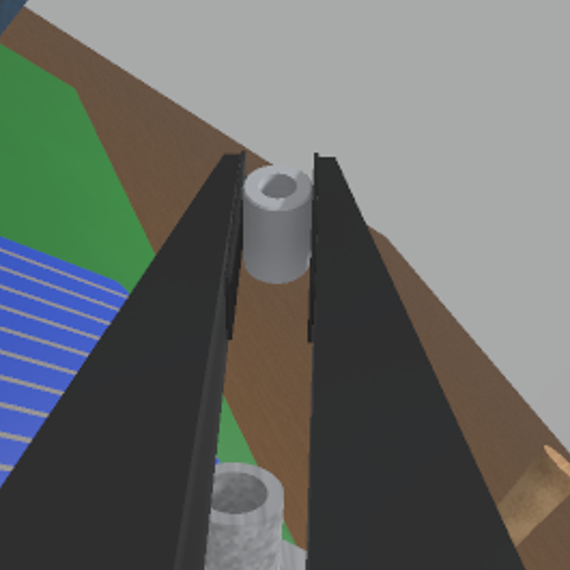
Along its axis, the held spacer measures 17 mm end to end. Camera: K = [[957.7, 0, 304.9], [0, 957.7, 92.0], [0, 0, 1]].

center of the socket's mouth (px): [234, 492]
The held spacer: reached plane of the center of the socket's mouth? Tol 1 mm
no
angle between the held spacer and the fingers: 90°
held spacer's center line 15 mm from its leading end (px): [277, 193]
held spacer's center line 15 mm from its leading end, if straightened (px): [282, 176]
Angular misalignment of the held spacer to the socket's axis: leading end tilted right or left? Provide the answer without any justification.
right
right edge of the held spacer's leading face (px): [310, 260]
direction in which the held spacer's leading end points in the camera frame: [-0.02, 0.82, 0.57]
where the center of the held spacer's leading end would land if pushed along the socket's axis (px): [263, 466]
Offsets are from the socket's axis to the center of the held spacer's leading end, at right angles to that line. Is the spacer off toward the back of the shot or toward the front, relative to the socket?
Toward the back
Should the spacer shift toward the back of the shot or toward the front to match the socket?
Toward the front
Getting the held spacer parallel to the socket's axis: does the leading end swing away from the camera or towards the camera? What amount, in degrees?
towards, 23°
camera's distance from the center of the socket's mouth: 18.1 cm
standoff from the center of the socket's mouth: 40.3 mm
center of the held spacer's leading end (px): [276, 259]
